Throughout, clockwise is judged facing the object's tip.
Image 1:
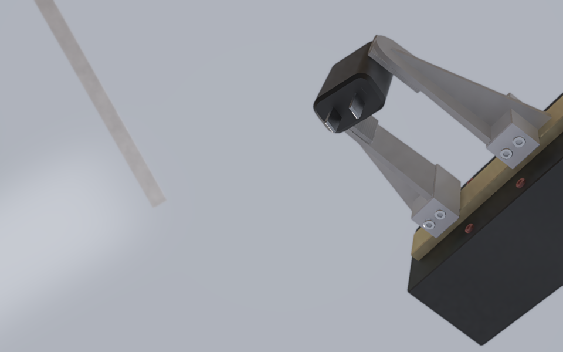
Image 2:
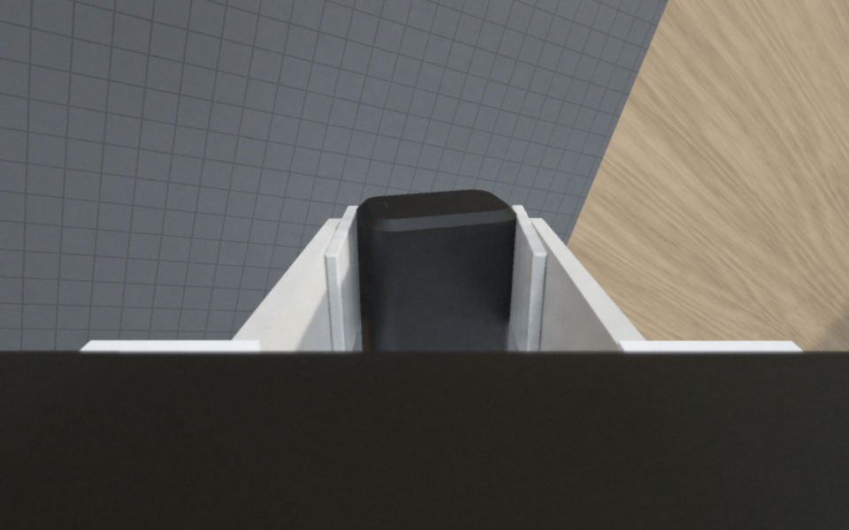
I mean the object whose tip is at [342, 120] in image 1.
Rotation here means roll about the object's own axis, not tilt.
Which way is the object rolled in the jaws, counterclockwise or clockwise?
clockwise
